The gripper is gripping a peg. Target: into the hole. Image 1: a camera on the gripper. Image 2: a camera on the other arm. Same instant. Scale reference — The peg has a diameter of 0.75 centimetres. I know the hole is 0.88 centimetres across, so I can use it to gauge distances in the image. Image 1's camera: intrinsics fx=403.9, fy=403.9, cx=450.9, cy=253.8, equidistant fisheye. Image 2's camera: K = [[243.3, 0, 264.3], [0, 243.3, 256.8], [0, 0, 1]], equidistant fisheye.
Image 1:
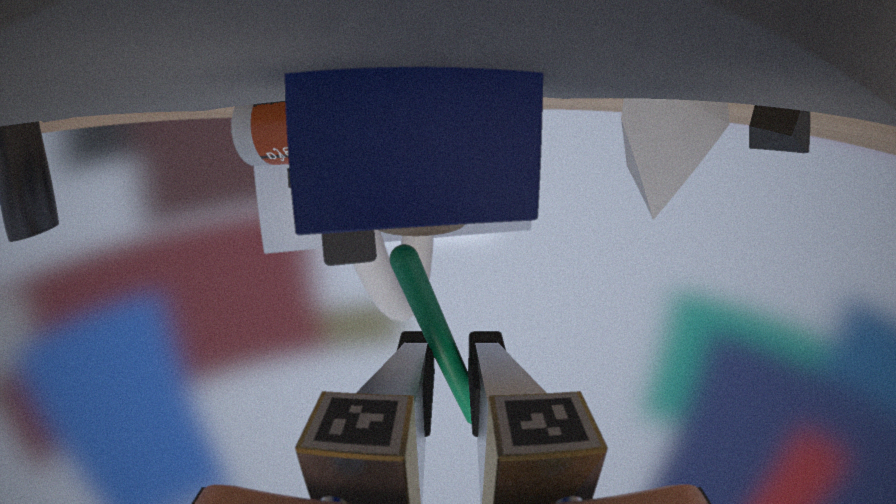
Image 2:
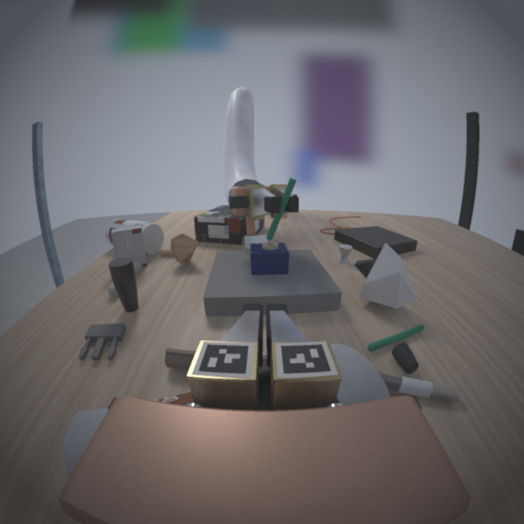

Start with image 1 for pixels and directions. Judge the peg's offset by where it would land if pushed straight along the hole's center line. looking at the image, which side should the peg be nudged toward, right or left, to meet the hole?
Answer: right
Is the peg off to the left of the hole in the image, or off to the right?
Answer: It's off to the left.
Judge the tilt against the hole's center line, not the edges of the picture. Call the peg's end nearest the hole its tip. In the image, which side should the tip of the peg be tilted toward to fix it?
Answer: Right
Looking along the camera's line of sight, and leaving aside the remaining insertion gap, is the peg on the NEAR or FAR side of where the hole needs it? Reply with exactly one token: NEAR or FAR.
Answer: FAR
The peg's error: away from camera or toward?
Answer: Away from the camera.
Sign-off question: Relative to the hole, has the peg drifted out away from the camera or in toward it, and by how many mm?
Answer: Out away from the camera, 12.2 mm
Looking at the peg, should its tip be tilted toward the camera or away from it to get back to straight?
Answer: away
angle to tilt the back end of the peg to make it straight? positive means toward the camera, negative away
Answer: +10°
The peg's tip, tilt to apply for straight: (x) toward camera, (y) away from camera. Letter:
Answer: y
